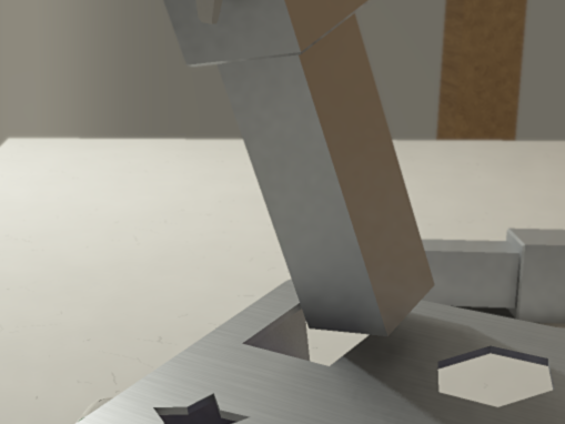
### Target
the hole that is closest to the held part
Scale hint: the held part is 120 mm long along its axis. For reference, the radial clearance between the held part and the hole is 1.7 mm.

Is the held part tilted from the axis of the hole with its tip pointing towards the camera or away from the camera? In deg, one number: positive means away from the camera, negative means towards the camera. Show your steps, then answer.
If it were straight, the held part would be seen about 64° from end-on
It's seen about 61° from end-on
Its back end leans 64 - 61 = 3° towards the camera, so its tip points away from the camera
Answer: 3
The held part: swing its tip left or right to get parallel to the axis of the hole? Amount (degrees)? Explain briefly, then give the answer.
Tip at [371, 307]
50 mm back along its center line: [320, 149]
If it were straight, that would be at [357, 138]
The difference has a component of 38.0 px left
At about 3.86 px/mm, that's 38.0 / 3.86 = 9.8 mm
Its back end leans asin(9.8 / 50) = 11° that way, so its tip points right
Answer: left, 11°
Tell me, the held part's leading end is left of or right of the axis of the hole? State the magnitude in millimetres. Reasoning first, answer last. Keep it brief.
Tip at [371, 307], hole at [314, 332]
Gap along the axis ≈ 5.5 mm
Pushed straight in, it lands at [372, 324]
Its miss has a component of 59.0 px right
Scale that way ≈ 3.6 px/mm
Offset = 59.0 / 3.6 = 16.4 mm
Answer: right, 16.4 mm
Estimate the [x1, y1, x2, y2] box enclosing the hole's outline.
[241, 301, 387, 366]
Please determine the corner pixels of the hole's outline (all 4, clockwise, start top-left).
[241, 343], [300, 301], [387, 320], [329, 366]
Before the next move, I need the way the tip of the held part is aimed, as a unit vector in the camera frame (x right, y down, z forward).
[0.36, 0.85, 0.38]
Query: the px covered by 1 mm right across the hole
3.6
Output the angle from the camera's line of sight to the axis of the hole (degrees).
63°
